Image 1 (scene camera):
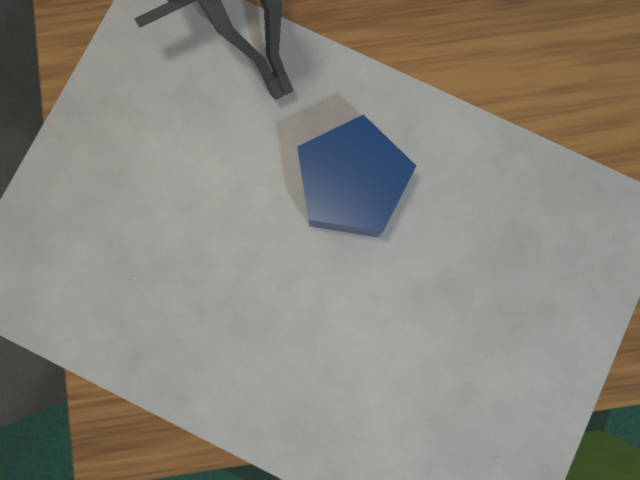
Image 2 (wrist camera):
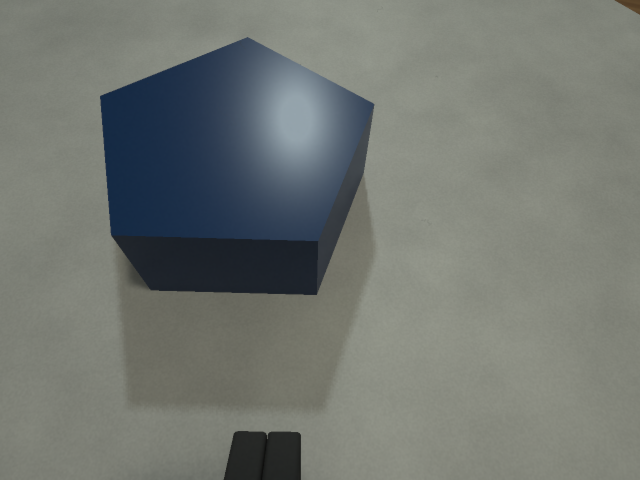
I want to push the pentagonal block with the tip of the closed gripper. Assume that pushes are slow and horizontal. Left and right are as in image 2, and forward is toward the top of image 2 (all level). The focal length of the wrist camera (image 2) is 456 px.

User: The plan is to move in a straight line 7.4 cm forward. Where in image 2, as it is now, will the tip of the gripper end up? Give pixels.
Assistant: (281, 201)

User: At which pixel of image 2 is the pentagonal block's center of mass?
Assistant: (239, 169)

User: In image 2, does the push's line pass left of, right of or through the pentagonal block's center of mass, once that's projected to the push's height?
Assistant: Right of it

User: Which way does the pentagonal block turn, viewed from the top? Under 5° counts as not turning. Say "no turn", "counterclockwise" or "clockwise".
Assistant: counterclockwise

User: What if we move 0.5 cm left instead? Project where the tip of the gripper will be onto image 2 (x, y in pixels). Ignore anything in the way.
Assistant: (246, 463)
